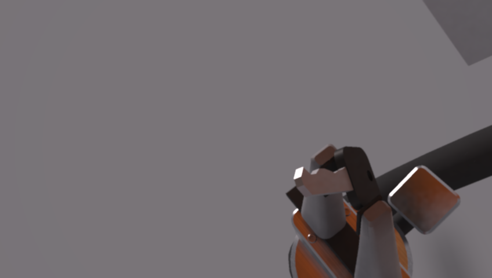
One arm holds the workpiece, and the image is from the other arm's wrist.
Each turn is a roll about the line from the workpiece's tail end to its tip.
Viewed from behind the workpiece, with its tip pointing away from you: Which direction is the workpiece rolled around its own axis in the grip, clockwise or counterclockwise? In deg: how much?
24 degrees counterclockwise
